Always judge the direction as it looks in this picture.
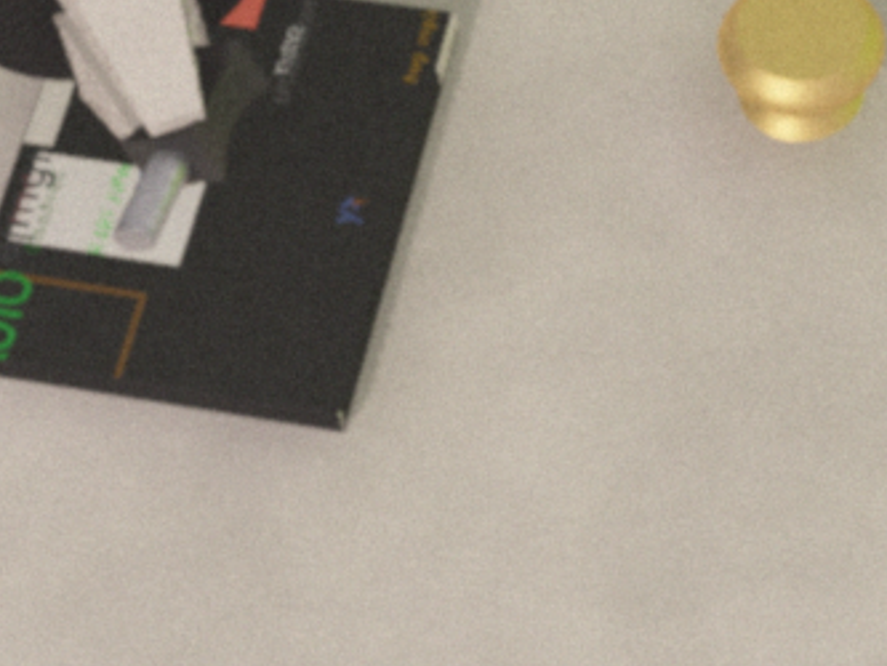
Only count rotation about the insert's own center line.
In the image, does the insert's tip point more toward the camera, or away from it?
Toward

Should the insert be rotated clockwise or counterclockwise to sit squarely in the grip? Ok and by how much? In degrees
Clockwise, 18°

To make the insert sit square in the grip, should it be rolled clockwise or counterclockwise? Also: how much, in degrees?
Clockwise, 18°
